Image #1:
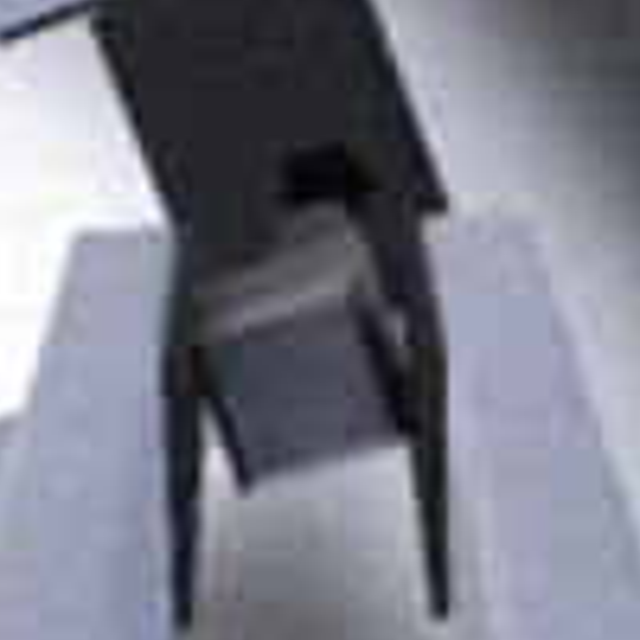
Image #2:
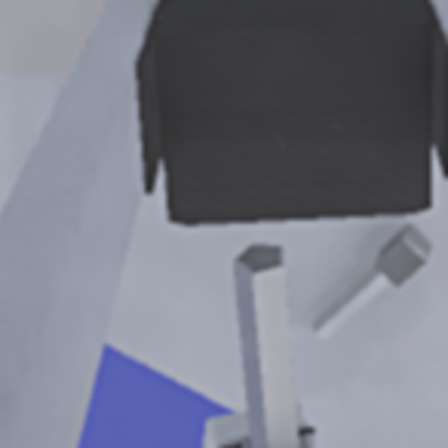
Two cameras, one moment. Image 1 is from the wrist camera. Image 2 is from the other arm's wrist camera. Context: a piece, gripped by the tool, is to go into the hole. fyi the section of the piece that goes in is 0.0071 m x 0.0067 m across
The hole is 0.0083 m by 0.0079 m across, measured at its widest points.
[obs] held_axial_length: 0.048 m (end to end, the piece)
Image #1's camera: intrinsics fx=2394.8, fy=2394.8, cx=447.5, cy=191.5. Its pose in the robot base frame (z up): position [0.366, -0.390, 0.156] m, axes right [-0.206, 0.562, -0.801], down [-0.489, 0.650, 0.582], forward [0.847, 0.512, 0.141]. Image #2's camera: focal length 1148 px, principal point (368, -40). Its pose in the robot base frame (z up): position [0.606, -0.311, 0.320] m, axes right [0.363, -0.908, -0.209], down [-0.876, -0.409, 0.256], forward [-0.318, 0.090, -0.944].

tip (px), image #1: (321, 244)
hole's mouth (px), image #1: (325, 191)
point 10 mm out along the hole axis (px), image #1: (323, 214)
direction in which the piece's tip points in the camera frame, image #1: [-0.03, -0.14, 0.99]
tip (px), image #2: (260, 255)
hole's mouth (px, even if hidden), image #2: (271, 176)
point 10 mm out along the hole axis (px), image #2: (274, 244)
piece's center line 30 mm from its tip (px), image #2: (277, 440)
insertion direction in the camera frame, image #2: [-0.01, -0.95, -0.32]
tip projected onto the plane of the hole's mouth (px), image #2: (256, 180)
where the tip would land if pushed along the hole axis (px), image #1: (324, 217)
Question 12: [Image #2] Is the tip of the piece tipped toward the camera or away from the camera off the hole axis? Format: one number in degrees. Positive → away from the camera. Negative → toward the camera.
0
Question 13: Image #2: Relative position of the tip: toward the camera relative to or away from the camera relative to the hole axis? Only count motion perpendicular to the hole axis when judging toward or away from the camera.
toward
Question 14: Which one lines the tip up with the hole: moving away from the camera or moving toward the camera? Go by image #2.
away
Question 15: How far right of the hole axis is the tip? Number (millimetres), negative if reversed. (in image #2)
-1.9
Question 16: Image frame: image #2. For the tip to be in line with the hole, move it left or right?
right
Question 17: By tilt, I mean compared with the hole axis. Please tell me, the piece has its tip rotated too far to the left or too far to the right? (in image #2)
Too far to the left.
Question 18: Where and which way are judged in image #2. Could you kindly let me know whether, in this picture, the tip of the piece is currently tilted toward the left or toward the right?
The tip is tilted toward the left.
